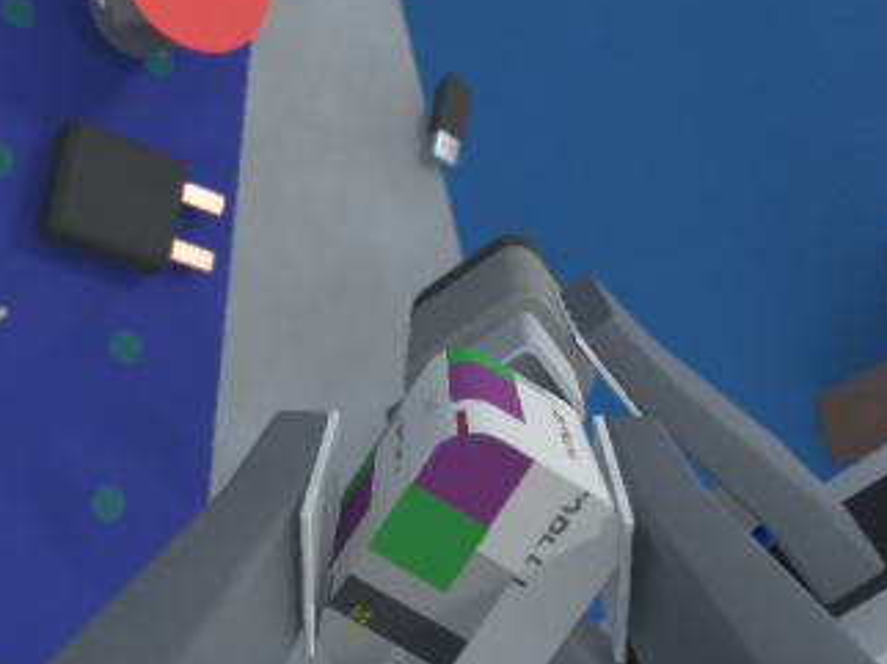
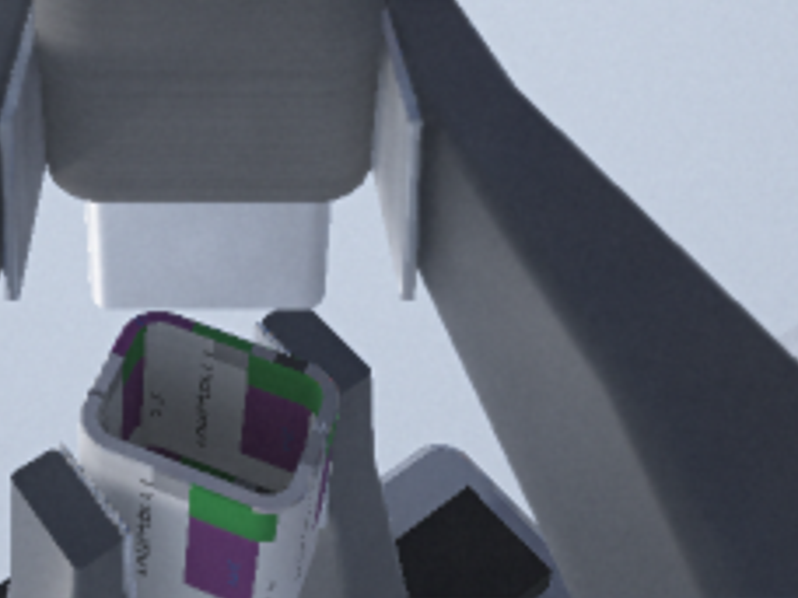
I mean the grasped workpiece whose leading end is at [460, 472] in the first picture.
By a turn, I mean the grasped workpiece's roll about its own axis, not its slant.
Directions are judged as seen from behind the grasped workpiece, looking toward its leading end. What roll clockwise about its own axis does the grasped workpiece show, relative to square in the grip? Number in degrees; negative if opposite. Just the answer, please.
+32
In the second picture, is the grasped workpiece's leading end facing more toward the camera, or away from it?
Toward
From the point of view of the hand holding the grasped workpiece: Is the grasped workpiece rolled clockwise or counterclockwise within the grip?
Clockwise
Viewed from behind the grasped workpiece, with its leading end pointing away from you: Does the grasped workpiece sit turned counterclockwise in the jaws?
No
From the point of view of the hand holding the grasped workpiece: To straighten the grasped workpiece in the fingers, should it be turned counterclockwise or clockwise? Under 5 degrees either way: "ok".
Counterclockwise
